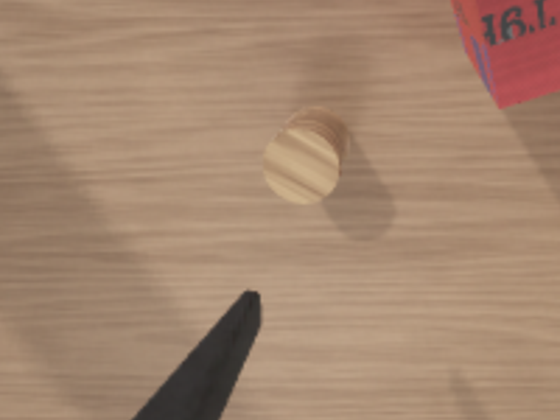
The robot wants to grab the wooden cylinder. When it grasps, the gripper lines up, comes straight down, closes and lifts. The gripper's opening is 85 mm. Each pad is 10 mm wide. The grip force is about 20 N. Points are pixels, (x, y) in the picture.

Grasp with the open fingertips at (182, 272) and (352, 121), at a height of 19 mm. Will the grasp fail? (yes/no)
no
